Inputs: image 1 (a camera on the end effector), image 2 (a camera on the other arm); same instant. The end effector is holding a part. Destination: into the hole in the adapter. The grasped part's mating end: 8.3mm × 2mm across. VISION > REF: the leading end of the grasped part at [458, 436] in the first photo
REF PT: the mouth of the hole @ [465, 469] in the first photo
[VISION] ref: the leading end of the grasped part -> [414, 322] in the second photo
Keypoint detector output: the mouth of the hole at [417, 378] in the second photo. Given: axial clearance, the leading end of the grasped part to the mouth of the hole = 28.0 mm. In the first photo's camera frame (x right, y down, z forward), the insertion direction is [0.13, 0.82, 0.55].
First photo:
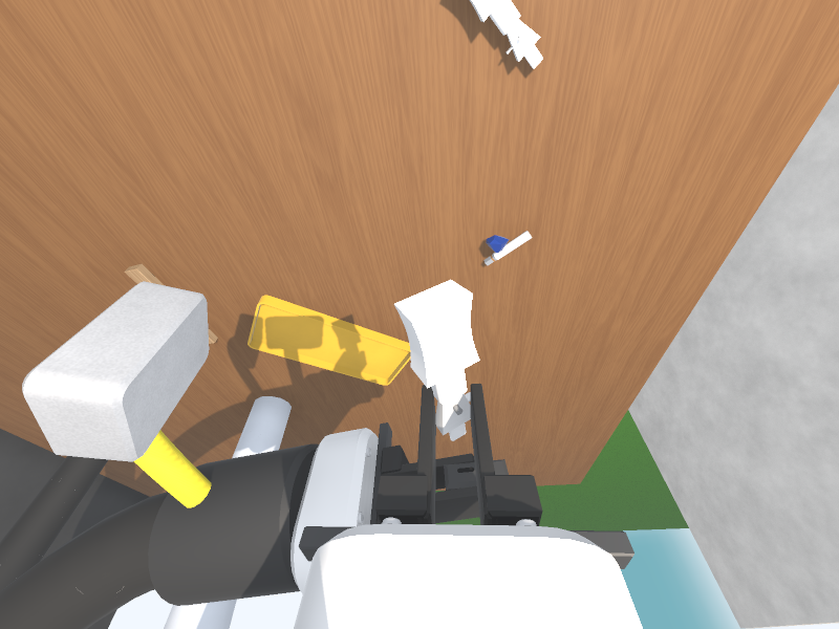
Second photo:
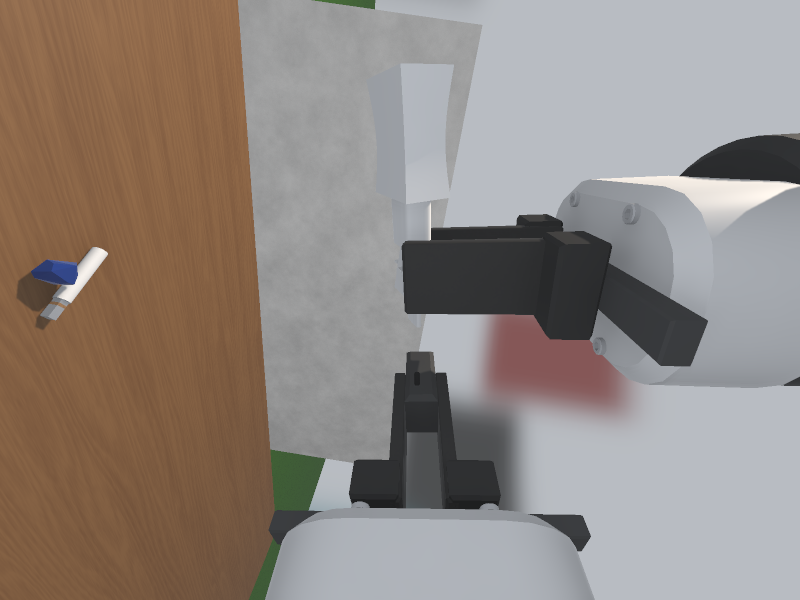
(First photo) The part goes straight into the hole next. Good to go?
No. Tilt the part's rear end 3 degrees right, pivoting on its tip. Twist it 27 degrees clockwise, as seen from its rear end. Shift the part 2 mm right. Then push it straight in.
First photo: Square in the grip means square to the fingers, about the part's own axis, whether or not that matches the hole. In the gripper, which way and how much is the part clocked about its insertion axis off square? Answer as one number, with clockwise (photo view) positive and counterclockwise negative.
-31°
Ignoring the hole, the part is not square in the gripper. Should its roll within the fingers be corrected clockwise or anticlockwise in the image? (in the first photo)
Clockwise
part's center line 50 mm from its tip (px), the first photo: [443, 354]
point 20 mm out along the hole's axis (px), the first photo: [463, 446]
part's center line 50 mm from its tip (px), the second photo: [409, 178]
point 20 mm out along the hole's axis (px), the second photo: [415, 337]
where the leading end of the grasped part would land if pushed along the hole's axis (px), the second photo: [416, 381]
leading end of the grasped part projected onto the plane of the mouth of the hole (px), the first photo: [462, 469]
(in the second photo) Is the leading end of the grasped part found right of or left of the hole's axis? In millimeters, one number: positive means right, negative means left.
0
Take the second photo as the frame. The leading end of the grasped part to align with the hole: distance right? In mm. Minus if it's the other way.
0
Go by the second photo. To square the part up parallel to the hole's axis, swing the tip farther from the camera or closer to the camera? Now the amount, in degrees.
closer, 3 degrees
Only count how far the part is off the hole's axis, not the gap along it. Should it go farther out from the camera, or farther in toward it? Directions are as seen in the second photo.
Farther out from the camera, 2 mm.
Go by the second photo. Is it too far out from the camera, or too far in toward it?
Too far in toward the camera, 2 mm.
